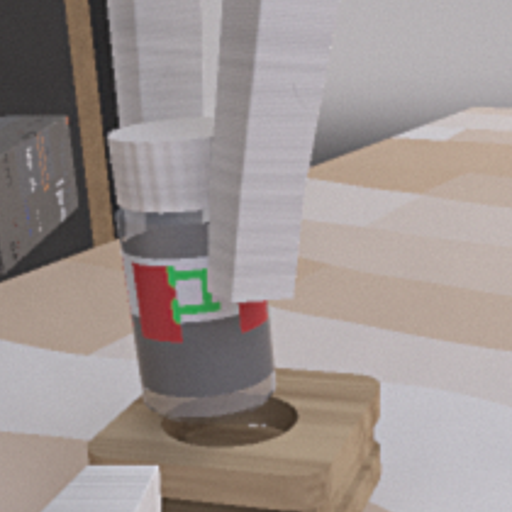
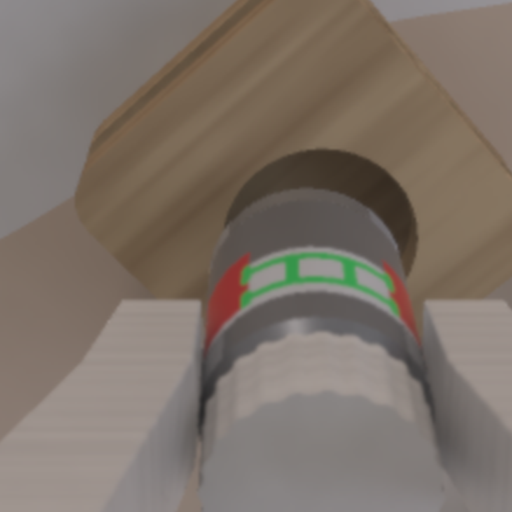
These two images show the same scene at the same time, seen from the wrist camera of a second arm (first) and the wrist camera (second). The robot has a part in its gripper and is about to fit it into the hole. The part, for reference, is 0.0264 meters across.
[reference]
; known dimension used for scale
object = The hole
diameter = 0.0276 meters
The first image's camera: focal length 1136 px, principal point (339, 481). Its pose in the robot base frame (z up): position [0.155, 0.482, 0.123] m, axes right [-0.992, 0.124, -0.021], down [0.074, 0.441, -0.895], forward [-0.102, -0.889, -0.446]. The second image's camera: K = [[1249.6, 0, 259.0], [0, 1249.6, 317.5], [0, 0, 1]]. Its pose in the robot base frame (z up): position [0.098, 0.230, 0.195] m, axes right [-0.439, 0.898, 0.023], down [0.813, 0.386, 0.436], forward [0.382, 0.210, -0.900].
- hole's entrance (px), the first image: (230, 418)
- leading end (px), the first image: (211, 400)
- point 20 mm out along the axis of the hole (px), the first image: (223, 323)
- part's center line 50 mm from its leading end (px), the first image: (179, 144)
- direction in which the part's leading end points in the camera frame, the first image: [0.06, 0.89, 0.44]
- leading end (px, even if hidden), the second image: (304, 271)
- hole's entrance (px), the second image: (320, 242)
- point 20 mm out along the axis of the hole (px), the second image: (331, 302)
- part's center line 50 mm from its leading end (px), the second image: (320, 481)
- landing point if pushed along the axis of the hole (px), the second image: (303, 260)
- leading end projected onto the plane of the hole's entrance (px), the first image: (212, 418)

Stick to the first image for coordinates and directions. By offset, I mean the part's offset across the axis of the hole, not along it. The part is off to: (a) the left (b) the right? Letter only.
a

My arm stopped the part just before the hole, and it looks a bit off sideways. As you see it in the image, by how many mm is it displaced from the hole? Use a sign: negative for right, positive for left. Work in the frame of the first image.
+3.5 mm

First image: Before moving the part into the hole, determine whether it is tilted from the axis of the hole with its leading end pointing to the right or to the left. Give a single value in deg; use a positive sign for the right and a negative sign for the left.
2

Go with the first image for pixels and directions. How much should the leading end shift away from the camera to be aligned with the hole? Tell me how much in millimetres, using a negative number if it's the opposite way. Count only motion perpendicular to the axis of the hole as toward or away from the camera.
-0.9

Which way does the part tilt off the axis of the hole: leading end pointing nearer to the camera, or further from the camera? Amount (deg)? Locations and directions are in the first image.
0 degrees

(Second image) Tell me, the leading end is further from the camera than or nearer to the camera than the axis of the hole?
further

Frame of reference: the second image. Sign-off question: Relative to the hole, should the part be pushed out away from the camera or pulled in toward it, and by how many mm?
In toward the camera, 2.3 mm
